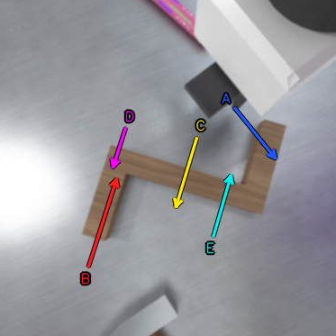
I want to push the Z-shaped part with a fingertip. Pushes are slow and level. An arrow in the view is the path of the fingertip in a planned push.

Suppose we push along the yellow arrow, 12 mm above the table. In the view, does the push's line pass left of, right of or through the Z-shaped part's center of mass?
Through it

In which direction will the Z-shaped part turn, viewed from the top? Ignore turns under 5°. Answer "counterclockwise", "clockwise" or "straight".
straight
